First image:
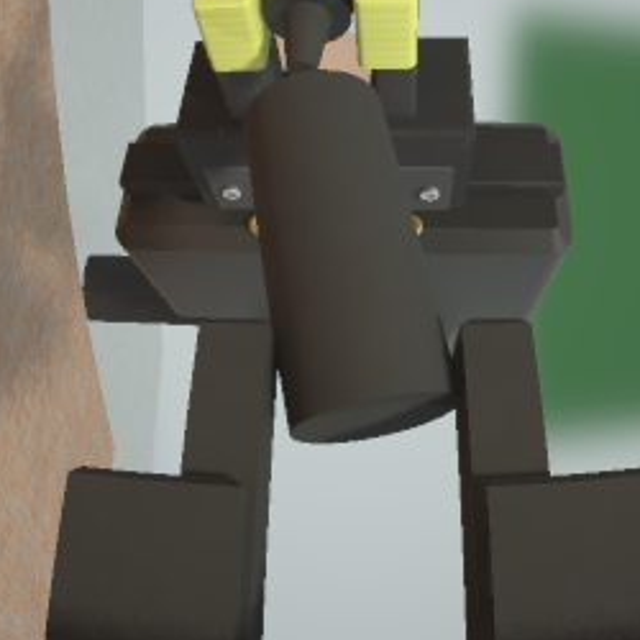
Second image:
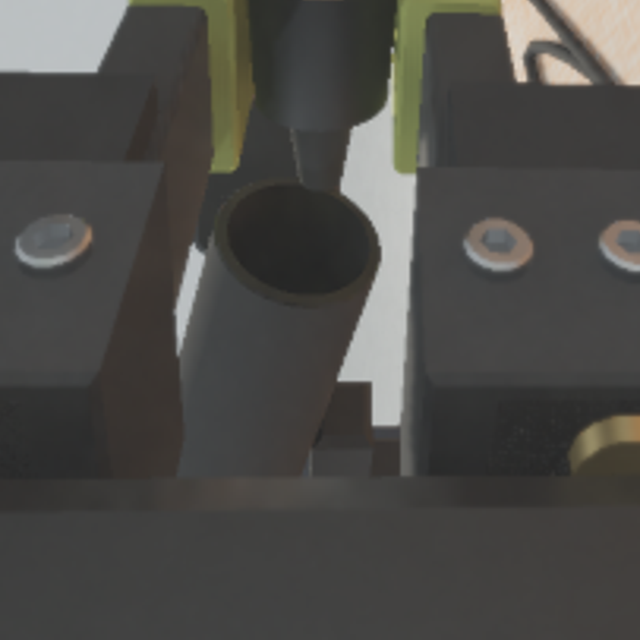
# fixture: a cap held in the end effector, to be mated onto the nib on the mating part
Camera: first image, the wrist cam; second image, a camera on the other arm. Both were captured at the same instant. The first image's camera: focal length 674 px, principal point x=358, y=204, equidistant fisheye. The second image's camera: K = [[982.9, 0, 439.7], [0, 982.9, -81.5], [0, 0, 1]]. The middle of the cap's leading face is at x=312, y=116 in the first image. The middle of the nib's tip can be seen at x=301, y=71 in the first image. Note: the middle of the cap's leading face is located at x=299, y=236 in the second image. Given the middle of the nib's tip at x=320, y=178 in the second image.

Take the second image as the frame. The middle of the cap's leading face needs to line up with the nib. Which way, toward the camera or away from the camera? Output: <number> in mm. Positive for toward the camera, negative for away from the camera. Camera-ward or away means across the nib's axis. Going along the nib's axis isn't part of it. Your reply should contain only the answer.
1
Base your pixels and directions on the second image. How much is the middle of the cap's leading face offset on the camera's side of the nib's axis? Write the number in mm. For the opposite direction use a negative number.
-1
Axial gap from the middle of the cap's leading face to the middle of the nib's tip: 9 mm
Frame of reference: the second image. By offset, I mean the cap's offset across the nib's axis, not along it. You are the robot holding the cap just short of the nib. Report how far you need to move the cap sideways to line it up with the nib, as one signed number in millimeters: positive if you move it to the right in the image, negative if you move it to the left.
+2 mm
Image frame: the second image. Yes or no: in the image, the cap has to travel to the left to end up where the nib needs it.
No
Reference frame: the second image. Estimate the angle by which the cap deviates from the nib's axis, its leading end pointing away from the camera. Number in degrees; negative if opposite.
-7
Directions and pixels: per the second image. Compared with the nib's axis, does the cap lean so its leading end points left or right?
Right
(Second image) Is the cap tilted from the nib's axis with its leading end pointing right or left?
Right
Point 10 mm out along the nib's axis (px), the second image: x=319, y=252
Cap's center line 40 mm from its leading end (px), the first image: x=370, y=391
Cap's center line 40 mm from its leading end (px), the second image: x=228, y=456
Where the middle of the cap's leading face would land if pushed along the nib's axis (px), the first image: x=316, y=66
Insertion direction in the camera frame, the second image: [0.05, -0.94, -0.35]
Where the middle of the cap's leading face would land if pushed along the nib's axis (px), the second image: x=300, y=171
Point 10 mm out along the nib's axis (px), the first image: x=296, y=128
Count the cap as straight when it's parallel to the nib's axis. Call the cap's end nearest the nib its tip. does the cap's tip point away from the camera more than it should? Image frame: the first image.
yes
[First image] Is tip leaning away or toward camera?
away
